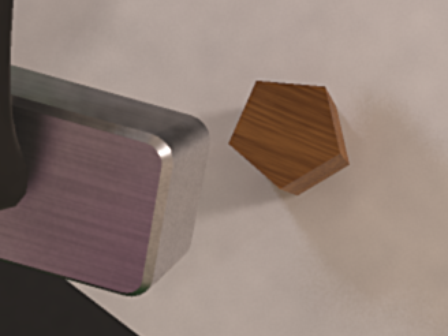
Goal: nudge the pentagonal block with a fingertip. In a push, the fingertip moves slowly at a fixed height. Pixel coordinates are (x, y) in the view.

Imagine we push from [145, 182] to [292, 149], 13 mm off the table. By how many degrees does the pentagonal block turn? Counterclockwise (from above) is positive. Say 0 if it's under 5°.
0
